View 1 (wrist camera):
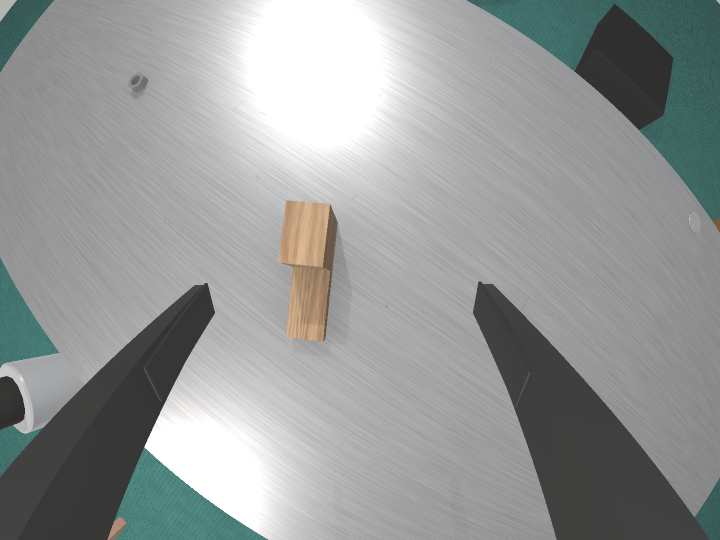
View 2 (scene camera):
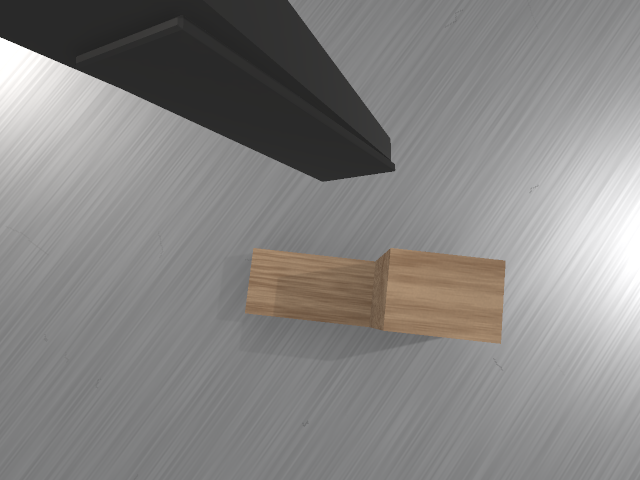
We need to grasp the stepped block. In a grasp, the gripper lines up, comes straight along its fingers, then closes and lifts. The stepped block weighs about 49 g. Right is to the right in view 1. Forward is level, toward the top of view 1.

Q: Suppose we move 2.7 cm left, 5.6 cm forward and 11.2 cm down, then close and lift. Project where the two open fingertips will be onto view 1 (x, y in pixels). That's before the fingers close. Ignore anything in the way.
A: [250, 209] and [375, 205]

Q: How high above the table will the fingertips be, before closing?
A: 4.3 cm

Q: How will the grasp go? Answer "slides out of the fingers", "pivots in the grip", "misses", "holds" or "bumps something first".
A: holds
